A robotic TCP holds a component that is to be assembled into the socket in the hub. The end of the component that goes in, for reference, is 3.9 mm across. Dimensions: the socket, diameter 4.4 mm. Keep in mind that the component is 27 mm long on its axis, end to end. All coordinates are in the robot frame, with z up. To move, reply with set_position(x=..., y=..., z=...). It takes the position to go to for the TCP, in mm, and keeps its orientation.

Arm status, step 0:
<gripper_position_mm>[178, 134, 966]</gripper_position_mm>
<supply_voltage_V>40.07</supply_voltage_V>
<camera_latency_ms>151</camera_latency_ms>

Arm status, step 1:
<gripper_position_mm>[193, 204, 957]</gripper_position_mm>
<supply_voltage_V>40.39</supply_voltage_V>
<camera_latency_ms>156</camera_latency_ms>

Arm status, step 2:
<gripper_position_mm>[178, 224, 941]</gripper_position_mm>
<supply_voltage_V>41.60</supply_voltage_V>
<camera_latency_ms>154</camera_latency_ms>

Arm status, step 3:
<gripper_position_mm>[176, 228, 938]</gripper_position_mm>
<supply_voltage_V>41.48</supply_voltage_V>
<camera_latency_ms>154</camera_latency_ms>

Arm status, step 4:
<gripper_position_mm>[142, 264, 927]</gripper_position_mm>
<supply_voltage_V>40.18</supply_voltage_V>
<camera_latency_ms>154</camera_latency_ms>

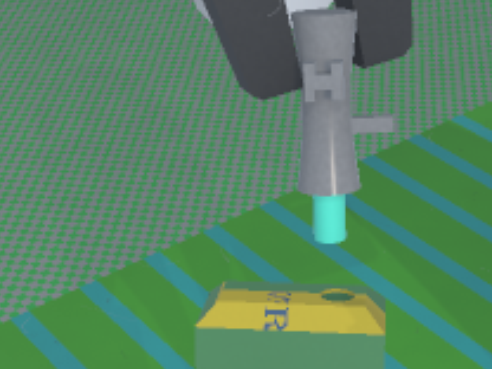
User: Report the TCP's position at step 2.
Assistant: [178, 224, 941]

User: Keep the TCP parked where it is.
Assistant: set_position(x=142, y=264, z=927)
